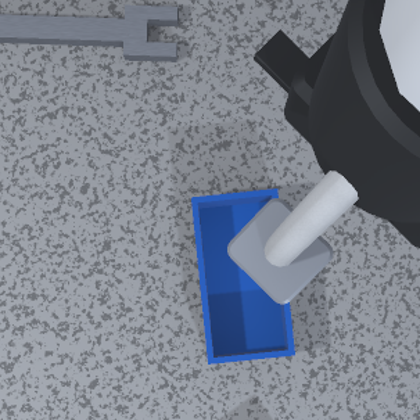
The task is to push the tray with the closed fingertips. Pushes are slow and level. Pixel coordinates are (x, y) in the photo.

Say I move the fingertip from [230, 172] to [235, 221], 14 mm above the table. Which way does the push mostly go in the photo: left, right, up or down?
down

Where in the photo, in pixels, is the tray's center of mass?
[242, 277]

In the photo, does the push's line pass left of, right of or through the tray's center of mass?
Through it

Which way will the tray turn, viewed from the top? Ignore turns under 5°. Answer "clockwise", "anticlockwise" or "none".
none
